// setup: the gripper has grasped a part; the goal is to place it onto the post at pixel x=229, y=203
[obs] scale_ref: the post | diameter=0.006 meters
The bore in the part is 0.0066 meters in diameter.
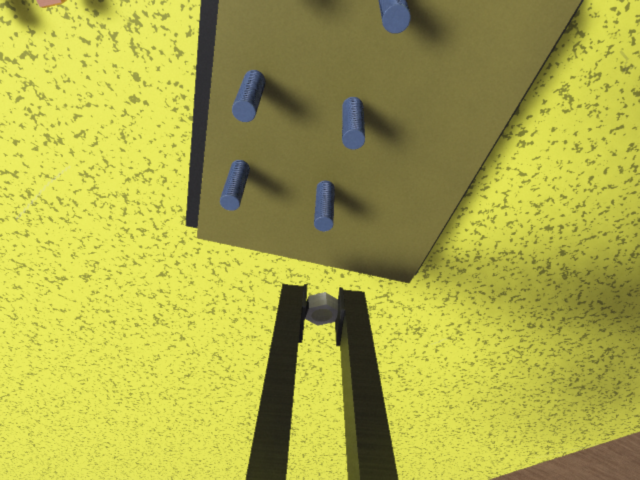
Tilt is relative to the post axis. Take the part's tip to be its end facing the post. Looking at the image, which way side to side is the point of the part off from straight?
Left

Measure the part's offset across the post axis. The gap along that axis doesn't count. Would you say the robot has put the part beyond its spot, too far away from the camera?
Yes

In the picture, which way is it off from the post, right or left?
right

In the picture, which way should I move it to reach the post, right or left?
left

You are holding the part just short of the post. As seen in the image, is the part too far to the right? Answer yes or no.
Yes
